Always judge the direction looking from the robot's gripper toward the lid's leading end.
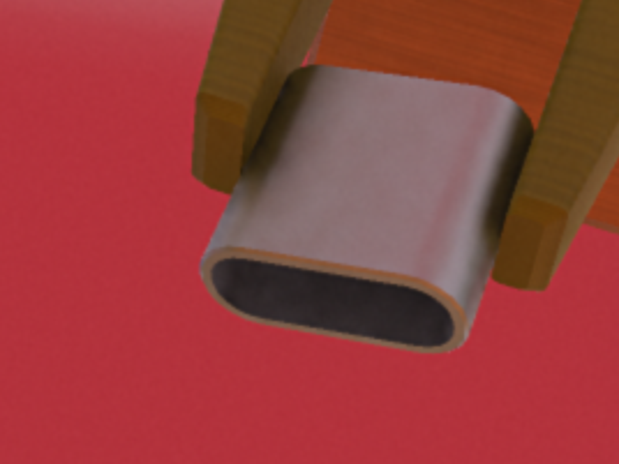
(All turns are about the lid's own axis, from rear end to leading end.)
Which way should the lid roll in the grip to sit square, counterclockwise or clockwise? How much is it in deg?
15° counterclockwise
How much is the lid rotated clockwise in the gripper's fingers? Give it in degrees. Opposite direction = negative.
15
